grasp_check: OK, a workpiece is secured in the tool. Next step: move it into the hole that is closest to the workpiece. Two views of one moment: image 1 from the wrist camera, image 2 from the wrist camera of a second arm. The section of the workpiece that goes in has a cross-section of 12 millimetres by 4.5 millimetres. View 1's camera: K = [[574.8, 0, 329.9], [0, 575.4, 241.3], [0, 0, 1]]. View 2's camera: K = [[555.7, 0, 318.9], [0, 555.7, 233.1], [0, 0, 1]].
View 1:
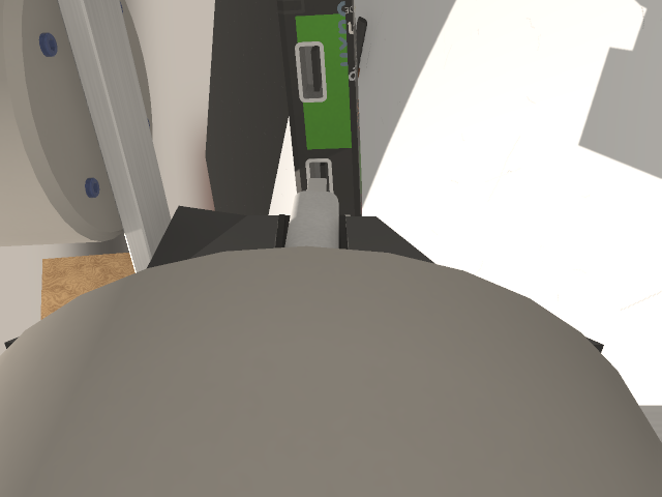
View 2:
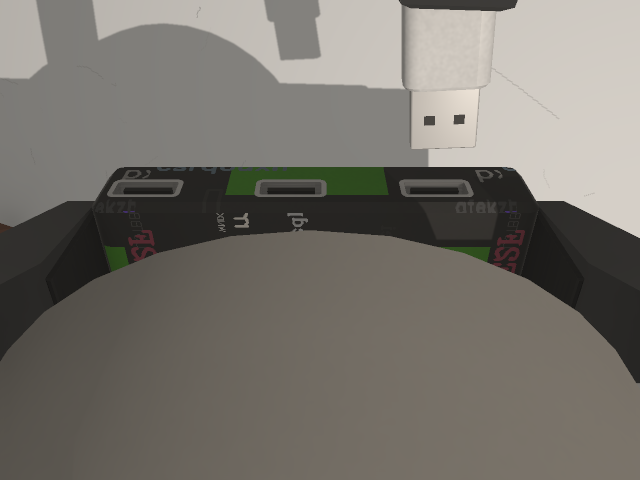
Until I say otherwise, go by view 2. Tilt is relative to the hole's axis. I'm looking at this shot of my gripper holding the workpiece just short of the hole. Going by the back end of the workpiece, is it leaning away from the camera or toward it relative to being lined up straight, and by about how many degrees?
Away from the camera, 2°
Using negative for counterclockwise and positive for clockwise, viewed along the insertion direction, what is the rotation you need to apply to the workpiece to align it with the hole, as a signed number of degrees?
-5°
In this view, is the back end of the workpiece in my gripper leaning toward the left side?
Yes
